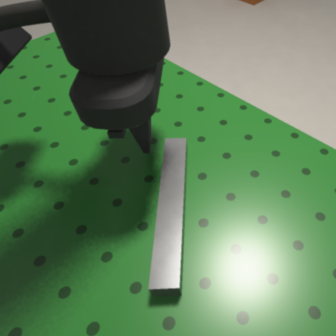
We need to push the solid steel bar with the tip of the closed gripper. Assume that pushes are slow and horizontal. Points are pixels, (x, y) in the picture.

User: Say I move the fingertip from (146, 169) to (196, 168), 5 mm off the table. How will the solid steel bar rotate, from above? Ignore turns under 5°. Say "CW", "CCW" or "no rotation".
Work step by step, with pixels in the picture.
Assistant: In the picture, it goes mostly right.
The center of mass is at (172, 204).
The push's line passes above the center of mass.
Pushing right, above the center of mass, turns it clockwise.
Answer: CW
